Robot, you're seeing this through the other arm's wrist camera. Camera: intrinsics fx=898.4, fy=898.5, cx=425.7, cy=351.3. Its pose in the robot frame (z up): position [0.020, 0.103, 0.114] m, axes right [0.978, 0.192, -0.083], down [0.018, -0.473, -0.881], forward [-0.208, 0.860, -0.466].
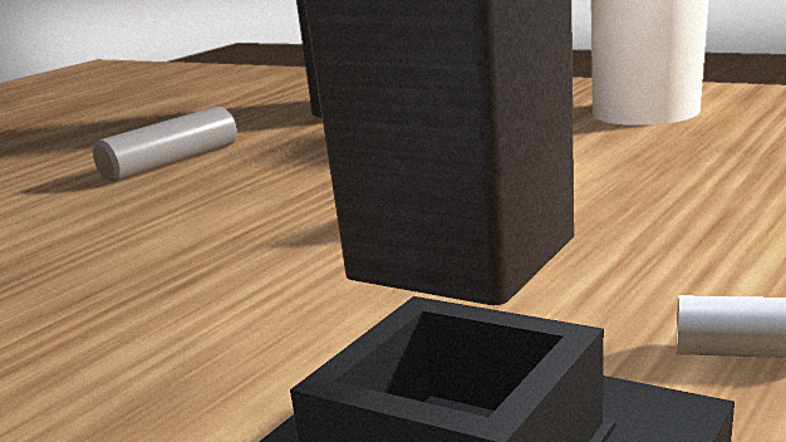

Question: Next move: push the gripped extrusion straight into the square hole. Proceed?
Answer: No. Tilt the gripped extrusion's top 2° away from the camera, pivoting on its tip. Move the gripped extrusion 3 mm left. Then guide it straight in.
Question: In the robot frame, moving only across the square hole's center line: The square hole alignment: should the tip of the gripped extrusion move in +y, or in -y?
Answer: -y
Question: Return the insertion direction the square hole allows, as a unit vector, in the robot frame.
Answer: [0.00, 0.00, -1.00]
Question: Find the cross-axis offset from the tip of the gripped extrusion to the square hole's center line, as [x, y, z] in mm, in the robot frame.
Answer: [-3.1, -0.8, 0.0]
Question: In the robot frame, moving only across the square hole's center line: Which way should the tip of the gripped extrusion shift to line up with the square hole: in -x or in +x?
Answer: -x
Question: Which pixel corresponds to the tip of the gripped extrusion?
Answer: (462, 254)
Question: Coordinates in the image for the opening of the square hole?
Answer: (451, 358)
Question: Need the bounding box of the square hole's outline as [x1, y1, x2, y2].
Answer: [334, 310, 563, 417]
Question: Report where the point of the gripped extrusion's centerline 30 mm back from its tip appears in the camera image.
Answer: (448, 76)
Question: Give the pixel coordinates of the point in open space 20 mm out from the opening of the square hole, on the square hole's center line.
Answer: (443, 255)
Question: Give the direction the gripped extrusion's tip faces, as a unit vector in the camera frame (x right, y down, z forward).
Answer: [0.09, 0.86, 0.50]
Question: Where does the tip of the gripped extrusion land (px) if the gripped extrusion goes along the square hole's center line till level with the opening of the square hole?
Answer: (469, 356)
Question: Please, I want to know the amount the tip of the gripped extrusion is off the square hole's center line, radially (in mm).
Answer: 3 mm
